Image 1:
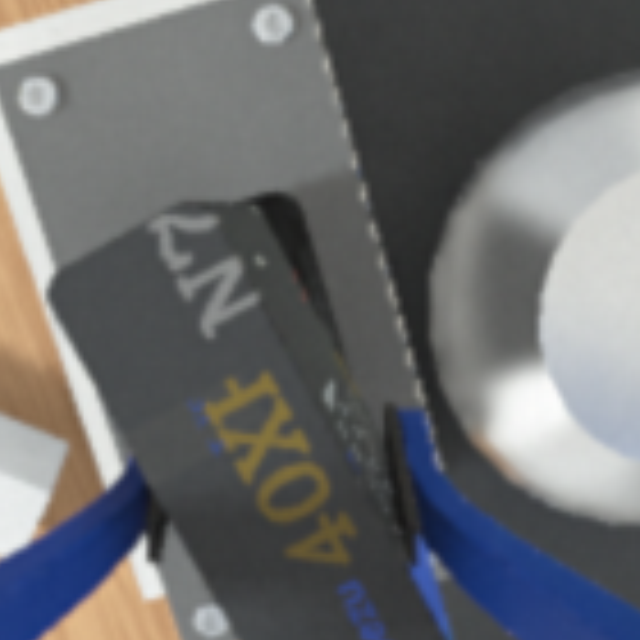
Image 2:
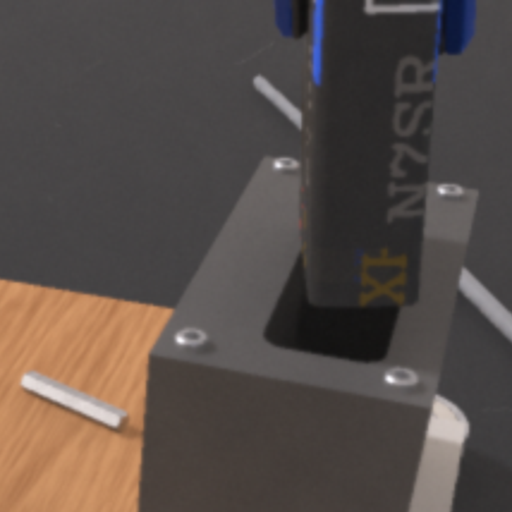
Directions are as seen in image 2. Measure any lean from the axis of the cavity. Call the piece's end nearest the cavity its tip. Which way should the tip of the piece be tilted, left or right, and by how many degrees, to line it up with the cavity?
Left, 7 degrees
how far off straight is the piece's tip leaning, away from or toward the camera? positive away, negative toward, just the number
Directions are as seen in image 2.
-6°
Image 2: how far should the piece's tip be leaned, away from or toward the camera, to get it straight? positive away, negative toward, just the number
+6°
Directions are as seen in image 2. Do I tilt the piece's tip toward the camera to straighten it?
No.
